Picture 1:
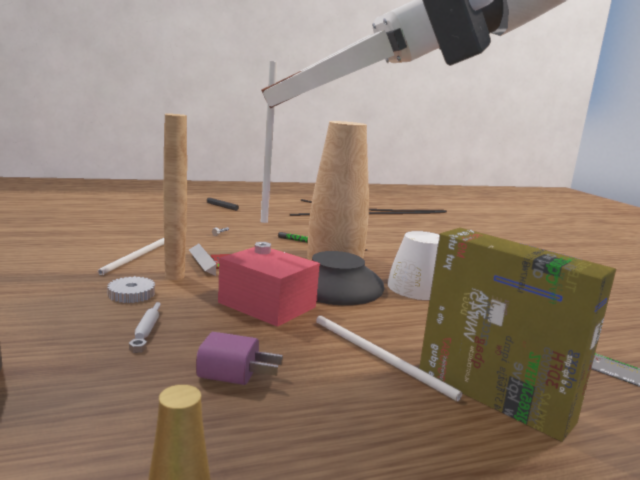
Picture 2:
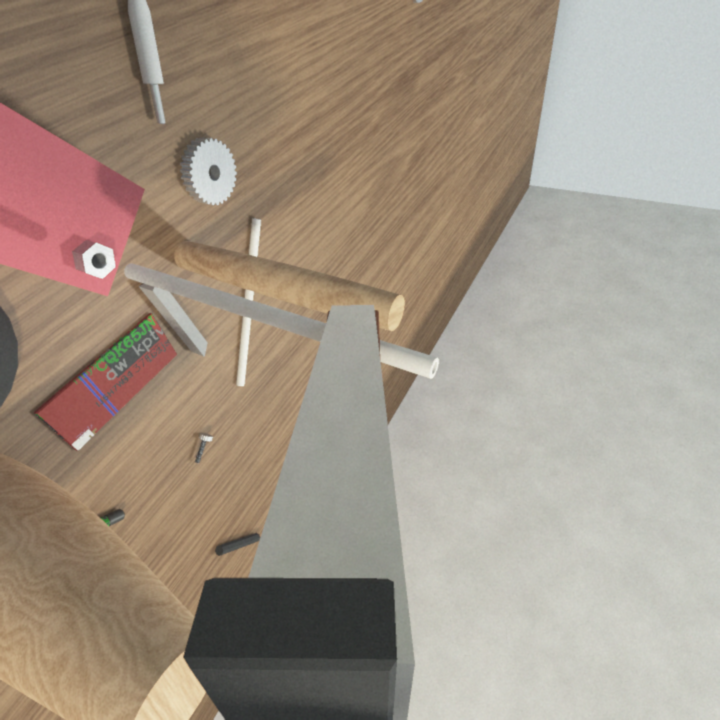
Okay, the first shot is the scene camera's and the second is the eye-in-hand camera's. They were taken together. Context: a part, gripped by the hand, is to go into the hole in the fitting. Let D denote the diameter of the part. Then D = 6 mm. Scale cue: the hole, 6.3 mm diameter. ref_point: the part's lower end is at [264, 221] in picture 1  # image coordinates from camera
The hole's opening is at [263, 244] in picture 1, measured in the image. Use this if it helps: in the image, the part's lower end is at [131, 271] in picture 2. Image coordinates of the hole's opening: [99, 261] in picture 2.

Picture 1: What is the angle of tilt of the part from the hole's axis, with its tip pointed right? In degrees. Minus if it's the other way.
0
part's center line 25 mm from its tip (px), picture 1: [265, 192]
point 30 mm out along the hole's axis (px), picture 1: [264, 209]
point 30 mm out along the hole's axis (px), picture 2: [149, 276]
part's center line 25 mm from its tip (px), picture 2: [176, 285]
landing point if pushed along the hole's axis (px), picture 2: [99, 260]
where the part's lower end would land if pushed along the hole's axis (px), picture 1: [263, 244]
